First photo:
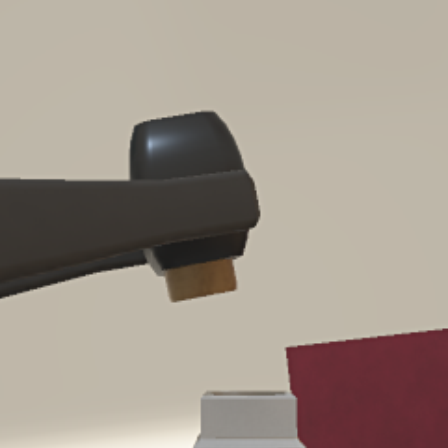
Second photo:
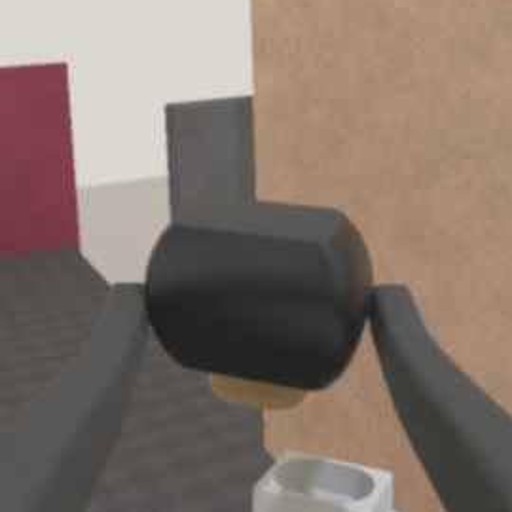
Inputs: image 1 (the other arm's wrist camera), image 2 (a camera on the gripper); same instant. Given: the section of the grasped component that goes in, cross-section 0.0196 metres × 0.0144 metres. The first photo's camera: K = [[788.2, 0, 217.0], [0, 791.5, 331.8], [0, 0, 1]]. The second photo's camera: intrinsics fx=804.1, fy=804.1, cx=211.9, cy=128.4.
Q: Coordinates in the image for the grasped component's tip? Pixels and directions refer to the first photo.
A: (203, 296)
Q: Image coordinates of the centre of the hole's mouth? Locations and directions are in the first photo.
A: (247, 393)
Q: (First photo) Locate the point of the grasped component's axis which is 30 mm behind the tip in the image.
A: (176, 157)
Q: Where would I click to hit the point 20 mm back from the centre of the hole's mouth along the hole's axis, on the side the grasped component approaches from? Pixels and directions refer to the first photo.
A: (246, 293)
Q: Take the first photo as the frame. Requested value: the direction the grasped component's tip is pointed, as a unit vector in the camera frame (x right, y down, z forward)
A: [0.19, 0.98, 0.04]
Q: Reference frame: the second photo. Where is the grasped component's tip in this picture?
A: (259, 386)
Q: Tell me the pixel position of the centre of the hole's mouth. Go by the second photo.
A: (323, 478)
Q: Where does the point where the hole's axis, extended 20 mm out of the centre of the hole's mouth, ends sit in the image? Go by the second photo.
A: (324, 380)
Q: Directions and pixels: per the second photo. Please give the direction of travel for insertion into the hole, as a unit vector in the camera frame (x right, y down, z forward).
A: [0.00, 1.00, 0.07]
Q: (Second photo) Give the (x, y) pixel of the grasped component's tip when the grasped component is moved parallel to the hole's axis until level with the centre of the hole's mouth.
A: (258, 487)
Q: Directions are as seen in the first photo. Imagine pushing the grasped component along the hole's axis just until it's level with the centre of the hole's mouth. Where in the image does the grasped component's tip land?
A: (204, 391)
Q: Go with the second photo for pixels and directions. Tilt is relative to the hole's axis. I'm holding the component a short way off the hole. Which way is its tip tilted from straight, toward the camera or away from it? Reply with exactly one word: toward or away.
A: away
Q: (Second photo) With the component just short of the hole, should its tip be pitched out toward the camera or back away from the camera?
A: Out toward the camera
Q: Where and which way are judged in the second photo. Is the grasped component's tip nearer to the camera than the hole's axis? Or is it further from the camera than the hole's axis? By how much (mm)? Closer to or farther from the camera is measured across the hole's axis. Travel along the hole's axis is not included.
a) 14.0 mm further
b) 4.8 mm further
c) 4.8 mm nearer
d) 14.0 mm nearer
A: c
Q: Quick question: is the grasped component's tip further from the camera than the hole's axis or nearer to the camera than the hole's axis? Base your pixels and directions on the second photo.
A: Nearer
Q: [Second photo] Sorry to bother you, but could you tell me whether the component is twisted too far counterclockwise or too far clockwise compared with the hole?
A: Counterclockwise
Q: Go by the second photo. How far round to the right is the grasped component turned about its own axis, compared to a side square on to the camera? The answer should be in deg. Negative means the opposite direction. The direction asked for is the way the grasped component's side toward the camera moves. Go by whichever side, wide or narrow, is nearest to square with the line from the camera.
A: -16
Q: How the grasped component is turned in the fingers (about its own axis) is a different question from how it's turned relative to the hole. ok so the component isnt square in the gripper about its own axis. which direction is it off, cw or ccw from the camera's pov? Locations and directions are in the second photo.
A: cw
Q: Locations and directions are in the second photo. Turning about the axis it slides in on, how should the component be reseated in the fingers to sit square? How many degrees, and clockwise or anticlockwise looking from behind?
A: 17 degrees anticlockwise
